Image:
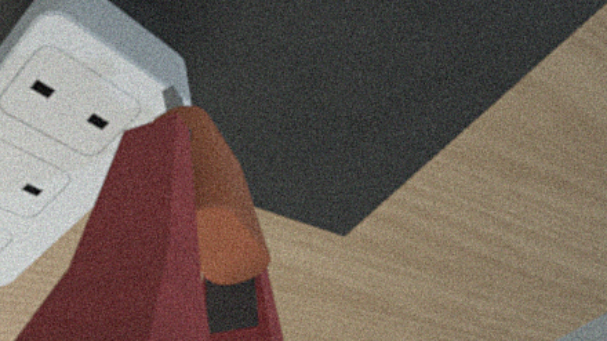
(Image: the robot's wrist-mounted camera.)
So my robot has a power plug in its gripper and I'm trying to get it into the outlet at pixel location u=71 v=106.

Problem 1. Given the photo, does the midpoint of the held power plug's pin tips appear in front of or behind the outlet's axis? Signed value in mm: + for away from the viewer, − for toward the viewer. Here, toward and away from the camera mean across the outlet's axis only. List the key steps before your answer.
Tip at [187, 115], outlet at [71, 106]
Gap along the axis ≈ 16.7 mm
Pushed straight in, it lands at [183, 86]
Its miss has a component of 22.2 px toward the viewer
Scale that way ≈ 2.4 px/mm
Offset = 22.2 / 2.4 = 9.2 mm
So: -9.2

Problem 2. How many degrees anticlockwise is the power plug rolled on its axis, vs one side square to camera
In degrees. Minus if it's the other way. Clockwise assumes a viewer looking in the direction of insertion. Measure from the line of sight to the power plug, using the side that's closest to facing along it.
15

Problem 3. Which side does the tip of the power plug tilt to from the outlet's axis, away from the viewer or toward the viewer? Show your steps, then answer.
Tip at [187, 115]
30 mm back along its center line: [206, 189]
If it were straight, that would be at [198, 183]
The difference has a component of 7.0 px away from the viewer
At about 2.64 px/mm, that's 7.0 / 2.64 = 2.7 mm
Its back end leans asin(2.7 / 30) = 5° that way, so its tip points toward the viewer
So: toward

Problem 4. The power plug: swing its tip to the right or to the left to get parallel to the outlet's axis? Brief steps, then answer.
Tip at [187, 115]
30 mm back along its center line: [206, 189]
If it were straight, that would be at [198, 183]
The difference has a component of 9.9 px to the right
At about 3.66 px/mm, that's 9.9 / 3.66 = 2.7 mm
Its back end leans asin(2.7 / 30) = 5° that way, so its tip points to the left
So: right

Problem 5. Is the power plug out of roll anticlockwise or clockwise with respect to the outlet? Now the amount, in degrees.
clockwise, 21 degrees

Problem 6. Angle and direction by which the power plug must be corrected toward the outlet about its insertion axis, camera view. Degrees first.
21° counterclockwise

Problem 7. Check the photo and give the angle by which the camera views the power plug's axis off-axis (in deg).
44 degrees

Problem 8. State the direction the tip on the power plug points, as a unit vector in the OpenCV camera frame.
[-0.19, -0.70, 0.69]

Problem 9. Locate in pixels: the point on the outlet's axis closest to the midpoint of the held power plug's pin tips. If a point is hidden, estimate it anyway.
[65, 137]

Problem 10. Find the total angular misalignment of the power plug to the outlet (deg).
7 degrees
